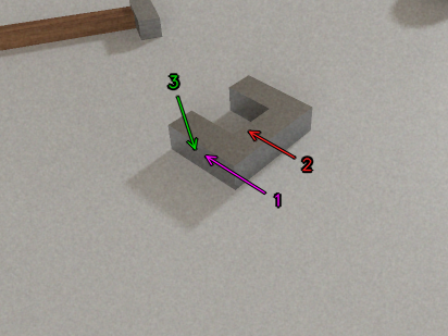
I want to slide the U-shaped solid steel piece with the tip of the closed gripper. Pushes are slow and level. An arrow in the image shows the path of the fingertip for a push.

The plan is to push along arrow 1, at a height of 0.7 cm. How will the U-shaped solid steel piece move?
It slides, and turns clockwise by about 35° (seen from above).
